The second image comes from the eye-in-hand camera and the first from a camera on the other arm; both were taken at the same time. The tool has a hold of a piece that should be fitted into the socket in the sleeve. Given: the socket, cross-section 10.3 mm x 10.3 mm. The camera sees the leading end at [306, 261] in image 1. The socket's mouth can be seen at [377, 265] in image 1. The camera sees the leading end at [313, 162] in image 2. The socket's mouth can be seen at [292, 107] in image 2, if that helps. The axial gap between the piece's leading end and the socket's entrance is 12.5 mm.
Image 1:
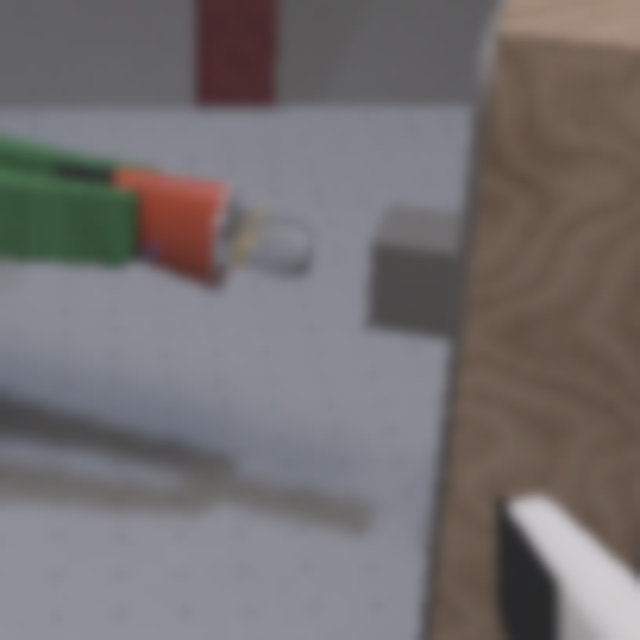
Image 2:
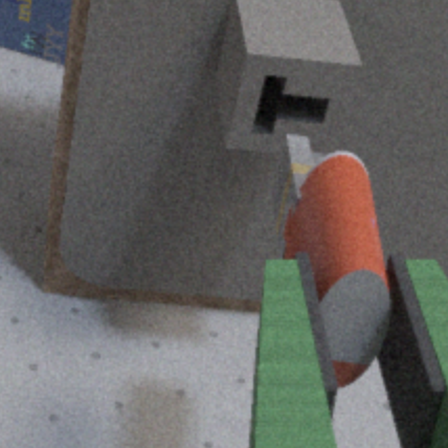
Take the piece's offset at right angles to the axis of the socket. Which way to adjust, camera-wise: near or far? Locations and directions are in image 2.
Near.

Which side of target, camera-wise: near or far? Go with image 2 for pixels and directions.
Far.

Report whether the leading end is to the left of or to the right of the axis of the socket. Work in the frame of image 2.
right

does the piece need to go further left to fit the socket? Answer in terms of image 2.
yes

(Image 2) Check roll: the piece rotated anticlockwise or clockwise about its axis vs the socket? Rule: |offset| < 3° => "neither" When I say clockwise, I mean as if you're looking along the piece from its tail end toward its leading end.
neither

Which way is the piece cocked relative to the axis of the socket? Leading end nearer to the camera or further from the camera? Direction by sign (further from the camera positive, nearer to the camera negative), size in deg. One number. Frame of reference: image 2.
7

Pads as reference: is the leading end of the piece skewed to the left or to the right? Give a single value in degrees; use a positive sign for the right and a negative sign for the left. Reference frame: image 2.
3

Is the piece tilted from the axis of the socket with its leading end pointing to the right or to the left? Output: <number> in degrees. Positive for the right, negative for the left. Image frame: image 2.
1

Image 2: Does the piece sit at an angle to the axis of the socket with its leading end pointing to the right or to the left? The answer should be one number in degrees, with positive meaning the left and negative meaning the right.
-1
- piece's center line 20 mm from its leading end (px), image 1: [201, 233]
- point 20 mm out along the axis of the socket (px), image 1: [267, 249]
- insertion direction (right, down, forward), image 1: [0.96, 0.15, -0.21]
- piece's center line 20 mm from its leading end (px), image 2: [330, 245]
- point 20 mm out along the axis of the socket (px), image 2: [313, 191]
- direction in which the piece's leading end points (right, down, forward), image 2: [0.06, -0.50, 0.86]
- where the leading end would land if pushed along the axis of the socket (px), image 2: [300, 111]
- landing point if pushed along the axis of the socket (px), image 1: [375, 271]

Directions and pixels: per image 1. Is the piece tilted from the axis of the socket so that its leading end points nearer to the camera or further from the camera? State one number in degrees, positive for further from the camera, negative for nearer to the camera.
-1

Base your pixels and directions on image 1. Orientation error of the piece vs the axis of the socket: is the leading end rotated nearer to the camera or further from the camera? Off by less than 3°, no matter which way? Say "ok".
ok

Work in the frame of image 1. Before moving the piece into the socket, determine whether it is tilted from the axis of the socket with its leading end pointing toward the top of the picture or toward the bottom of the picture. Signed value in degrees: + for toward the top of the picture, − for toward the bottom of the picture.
-7

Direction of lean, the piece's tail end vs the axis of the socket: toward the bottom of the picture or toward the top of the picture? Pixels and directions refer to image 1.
up
